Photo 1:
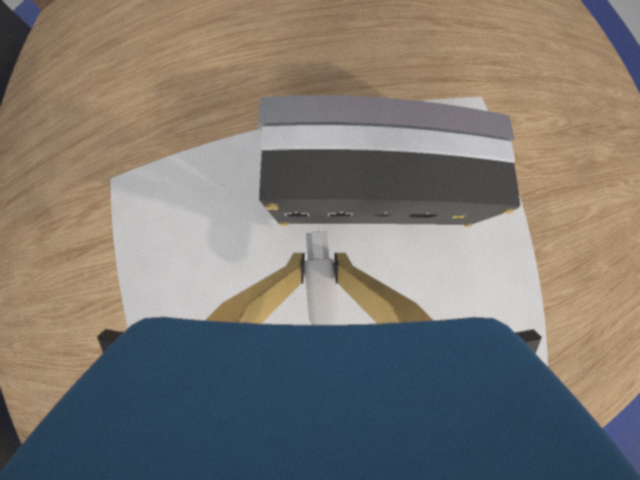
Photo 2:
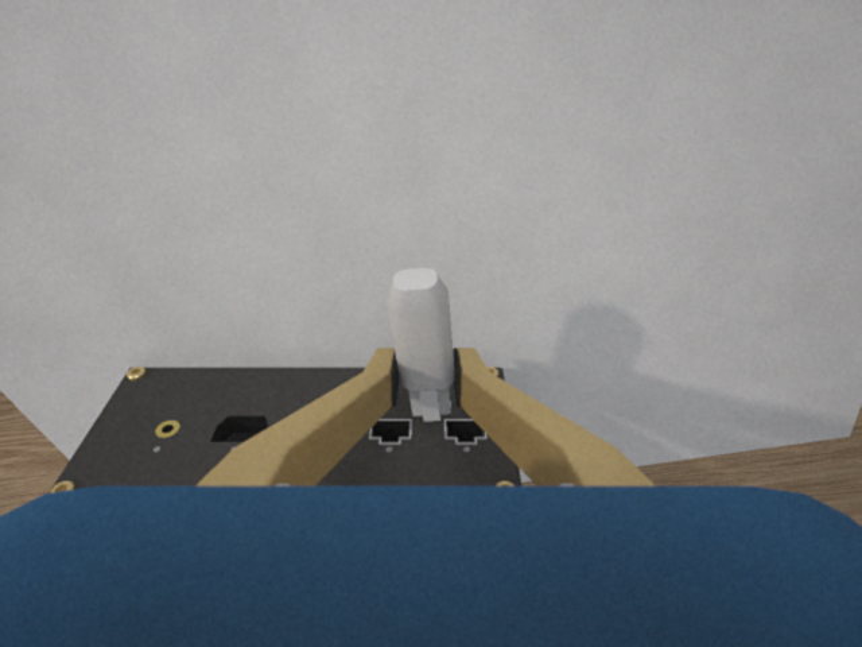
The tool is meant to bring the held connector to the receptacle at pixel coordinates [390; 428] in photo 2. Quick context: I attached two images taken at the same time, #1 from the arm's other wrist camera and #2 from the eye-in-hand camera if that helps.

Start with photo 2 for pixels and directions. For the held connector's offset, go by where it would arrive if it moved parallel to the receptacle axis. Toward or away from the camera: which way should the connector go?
Away from the camera
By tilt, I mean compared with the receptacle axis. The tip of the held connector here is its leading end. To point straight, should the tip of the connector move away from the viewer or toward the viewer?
toward
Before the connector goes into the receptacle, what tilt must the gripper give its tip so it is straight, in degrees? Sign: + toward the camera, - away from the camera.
+7.1°
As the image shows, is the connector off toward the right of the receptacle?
Yes
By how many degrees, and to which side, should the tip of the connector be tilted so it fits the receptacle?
5.2° to the left
